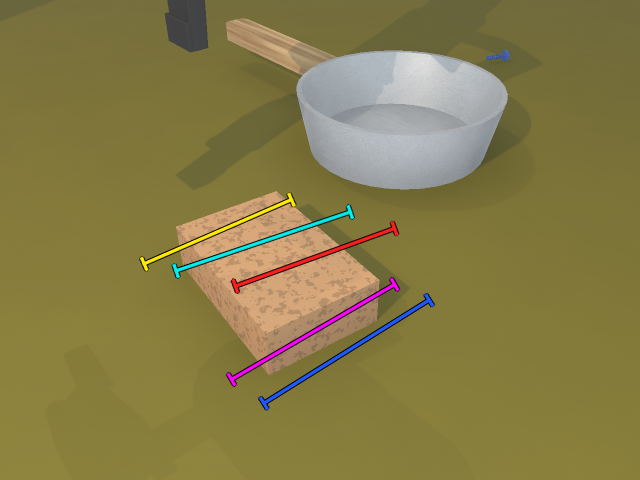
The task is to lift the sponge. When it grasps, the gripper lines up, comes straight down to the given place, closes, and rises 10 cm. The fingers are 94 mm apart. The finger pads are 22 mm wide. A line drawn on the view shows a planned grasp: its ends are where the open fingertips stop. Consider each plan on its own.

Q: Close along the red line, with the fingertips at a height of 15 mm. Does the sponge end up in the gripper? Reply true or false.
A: false

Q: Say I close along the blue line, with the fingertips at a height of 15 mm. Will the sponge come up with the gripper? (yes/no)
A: no

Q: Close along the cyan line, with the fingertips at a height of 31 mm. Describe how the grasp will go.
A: The fingers miss it, and close on air.
